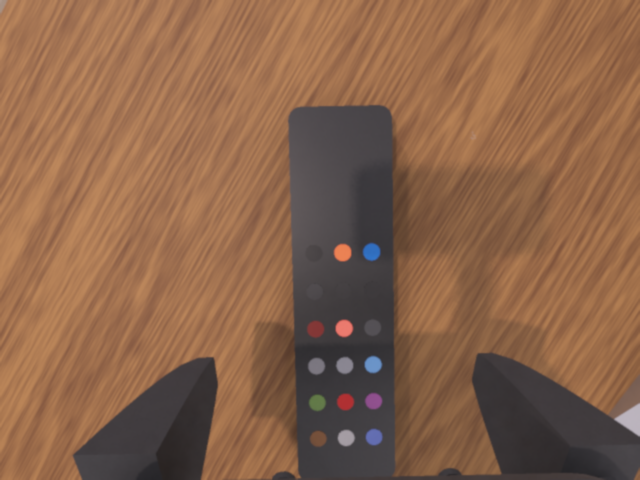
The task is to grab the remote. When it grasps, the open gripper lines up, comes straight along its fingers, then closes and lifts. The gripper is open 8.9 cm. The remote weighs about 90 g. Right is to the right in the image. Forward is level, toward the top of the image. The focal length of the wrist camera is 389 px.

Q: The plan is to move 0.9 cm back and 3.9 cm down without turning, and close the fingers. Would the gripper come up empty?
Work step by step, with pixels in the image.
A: Open fingertips: [238, 355] and [438, 352]
Their height above the table: 0.8 cm
Way in: clear.
The fingers overlap it by 1.2 cm from their tips.
Width at the pads: 4.1 cm
Once gripped, the pads press on it head-on.
Weight: about 90 g
Center of mass: [342, 295]
The pads can hold that.
Answer: No.

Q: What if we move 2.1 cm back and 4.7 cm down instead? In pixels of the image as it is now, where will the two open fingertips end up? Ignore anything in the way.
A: [242, 373] and [432, 370]

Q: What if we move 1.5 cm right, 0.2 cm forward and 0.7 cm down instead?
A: [262, 358] and [506, 354]

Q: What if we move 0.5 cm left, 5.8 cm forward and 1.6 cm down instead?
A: [210, 200] and [448, 198]

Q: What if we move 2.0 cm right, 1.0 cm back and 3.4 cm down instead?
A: [282, 361] and [487, 358]

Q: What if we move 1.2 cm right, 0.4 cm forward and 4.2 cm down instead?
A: [266, 324] and [463, 321]

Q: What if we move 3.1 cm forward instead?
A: [214, 281] and [476, 278]

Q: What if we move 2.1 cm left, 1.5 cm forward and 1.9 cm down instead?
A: [172, 314] and [401, 311]
